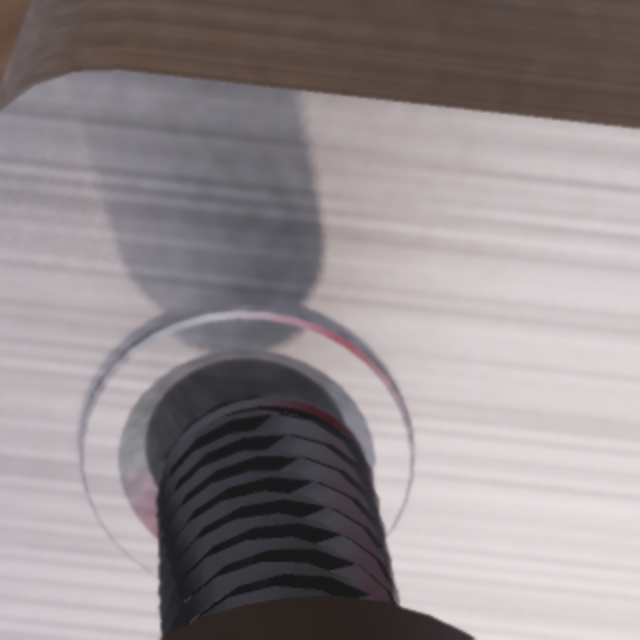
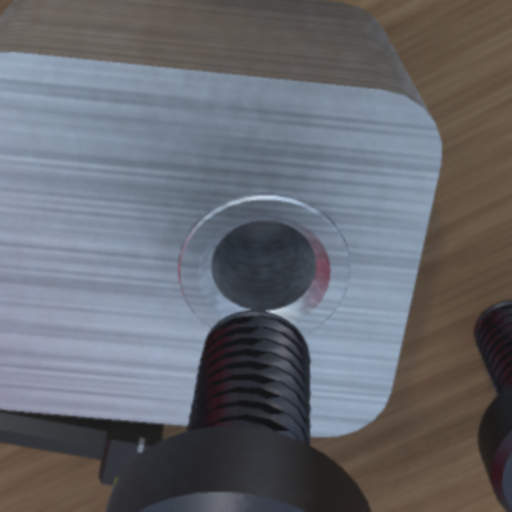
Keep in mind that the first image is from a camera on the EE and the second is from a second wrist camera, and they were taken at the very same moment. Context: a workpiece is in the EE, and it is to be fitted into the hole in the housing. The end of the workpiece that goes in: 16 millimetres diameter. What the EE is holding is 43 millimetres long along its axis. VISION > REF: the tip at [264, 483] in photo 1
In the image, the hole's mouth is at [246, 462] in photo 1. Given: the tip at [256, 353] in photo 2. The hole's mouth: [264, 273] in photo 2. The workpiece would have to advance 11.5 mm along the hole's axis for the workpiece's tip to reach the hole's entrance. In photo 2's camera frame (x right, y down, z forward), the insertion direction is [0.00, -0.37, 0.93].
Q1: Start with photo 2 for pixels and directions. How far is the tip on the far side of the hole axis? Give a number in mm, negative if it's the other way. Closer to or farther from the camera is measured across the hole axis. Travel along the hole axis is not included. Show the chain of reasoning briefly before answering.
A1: Photo 2: tip at [256, 353], hole at [264, 273]
Photo 1: tip at [264, 483], hole at [246, 462]
Let g be the gap along the axis, d the offset away from photo 2's camera, and s the offset to the right in photo 2
s ≈ -2.0 mm
In photo 2 it looks 11.2 mm out along the axis: 0.54 g + 0.84 d + 0.01 s = 11.2
In photo 1 it looks 1.3 mm out along the axis: 0.56 g - 0.82 d + 0.09 s = 1.3
Solving: g = 11.4 mm, d = 6.0 mm
Final answer: 6.0
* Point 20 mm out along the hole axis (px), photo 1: [238, 629]
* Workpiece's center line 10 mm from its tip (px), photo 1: [274, 569]
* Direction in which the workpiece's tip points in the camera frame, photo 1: [-0.07, -0.31, 0.95]
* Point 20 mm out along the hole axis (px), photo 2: [270, 355]
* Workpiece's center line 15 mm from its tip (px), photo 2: [249, 424]
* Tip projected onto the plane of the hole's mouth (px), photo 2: [253, 307]
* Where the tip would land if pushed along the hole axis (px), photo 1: [267, 396]
